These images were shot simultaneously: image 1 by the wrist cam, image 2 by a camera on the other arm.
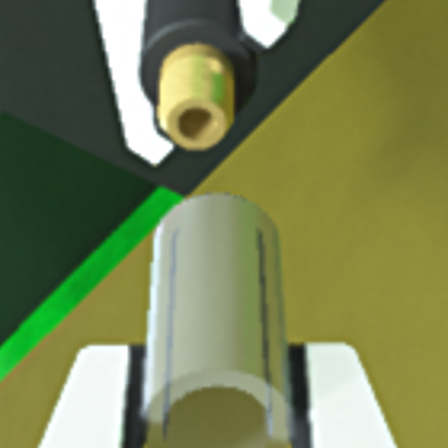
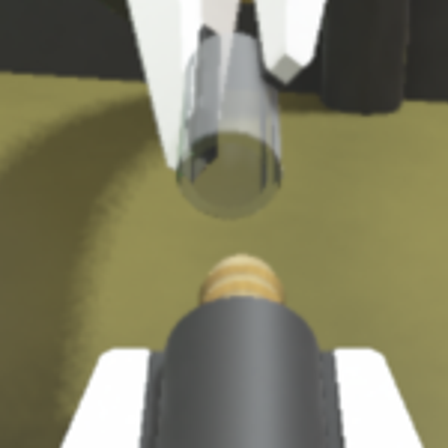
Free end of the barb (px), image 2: [241, 283]
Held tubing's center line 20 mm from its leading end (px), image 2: [230, 105]
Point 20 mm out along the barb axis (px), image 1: [194, 209]
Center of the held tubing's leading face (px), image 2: [228, 176]
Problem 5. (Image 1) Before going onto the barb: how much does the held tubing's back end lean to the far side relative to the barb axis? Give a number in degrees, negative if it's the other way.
0
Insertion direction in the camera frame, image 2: [0.00, 0.47, -0.88]
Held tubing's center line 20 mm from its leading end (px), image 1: [217, 359]
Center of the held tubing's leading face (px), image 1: [217, 244]
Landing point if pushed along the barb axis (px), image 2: [227, 297]
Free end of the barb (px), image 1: [196, 123]
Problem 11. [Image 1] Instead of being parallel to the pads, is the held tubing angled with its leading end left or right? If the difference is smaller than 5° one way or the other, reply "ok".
ok
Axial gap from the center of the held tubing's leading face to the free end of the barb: 0.027 m
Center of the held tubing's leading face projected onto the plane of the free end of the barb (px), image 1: [217, 123]
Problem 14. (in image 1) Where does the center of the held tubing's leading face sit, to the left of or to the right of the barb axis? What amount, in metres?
0.003 m right
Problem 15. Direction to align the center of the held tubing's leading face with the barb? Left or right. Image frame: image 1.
Left
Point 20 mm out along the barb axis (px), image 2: [241, 191]
